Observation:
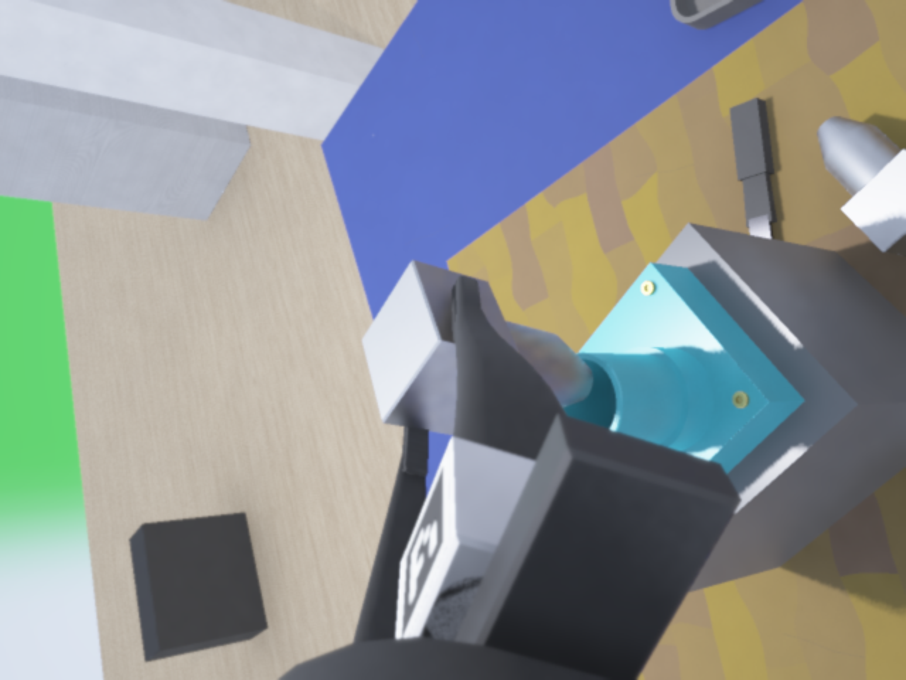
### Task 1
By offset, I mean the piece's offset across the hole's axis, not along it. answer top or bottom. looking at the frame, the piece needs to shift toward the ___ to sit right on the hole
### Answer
bottom

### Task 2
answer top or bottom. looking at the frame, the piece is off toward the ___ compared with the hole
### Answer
top

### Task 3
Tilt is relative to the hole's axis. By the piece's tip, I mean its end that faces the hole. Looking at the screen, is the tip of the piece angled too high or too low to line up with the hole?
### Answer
Too low

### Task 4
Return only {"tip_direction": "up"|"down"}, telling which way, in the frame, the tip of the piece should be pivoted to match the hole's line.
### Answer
{"tip_direction": "up"}

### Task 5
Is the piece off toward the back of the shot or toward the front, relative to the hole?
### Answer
Toward the front

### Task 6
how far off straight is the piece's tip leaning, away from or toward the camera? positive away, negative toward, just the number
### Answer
-6°

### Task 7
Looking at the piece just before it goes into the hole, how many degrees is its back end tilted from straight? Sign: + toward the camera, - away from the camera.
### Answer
-6°
